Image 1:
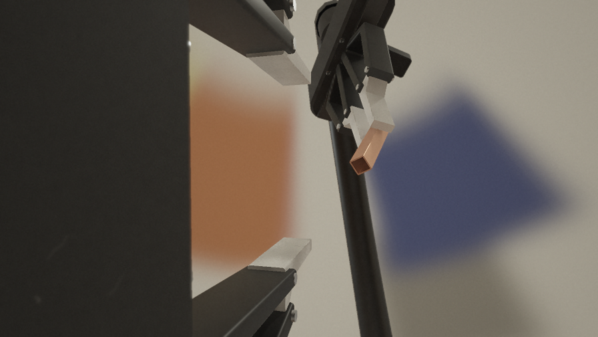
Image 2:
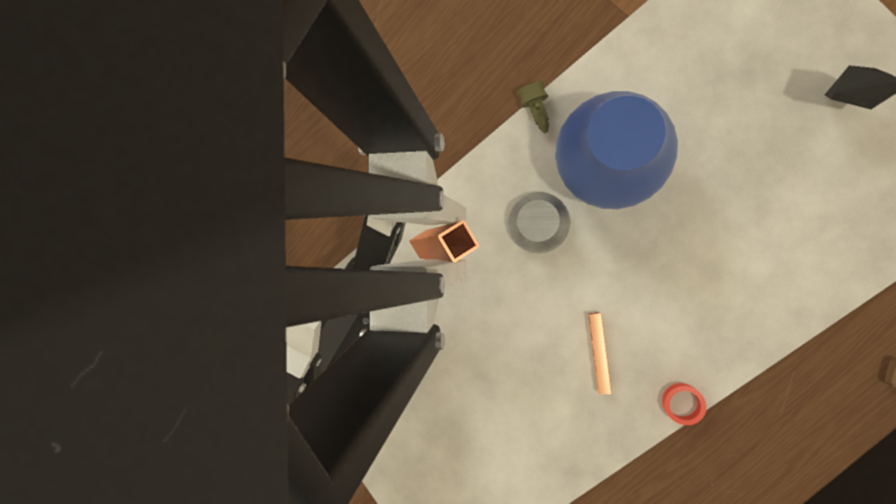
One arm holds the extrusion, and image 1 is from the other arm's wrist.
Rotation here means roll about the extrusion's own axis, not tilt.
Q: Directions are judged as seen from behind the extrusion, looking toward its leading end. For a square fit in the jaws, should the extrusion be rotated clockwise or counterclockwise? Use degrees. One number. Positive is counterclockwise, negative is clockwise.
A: -31
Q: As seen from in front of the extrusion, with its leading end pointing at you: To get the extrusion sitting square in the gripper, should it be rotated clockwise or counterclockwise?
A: counterclockwise
